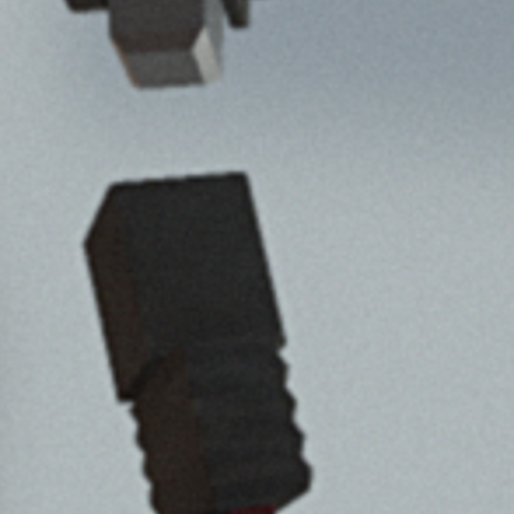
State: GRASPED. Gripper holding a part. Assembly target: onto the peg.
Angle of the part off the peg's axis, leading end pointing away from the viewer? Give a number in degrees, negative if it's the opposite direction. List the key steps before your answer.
If it were straight, the part would be seen about 66° from end-on
It's seen about 68° from end-on
Its rear end leans 68 - 66 = 2° away from the viewer, so its leading end points toward the viewer
=> -2
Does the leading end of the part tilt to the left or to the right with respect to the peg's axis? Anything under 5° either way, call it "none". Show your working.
Leading end at [162, 207]
30 mm back along its center line: [227, 494]
If it were straight, that would be at [155, 500]
The difference has a component of 72.4 px to the right
At about 10.17 px/mm, that's 72.4 / 10.17 = 7.1 mm
Its rear end leans asin(7.1 / 30) = 14° that way, so its leading end points to the left
=> Left
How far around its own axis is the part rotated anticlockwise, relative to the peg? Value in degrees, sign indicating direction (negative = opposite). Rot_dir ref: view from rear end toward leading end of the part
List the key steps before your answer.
Across its leading end, its midline runs from [93, 214] to [228, 201]
Matched to the peg, that would run from [94, 227] to [231, 187]
So it's rolled about 27° clockwise
=> -27
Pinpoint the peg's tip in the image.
[166, 70]
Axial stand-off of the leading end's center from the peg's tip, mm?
14.8 mm
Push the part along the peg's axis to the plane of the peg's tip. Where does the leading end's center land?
[165, 69]
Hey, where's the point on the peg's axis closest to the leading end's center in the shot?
[163, 208]
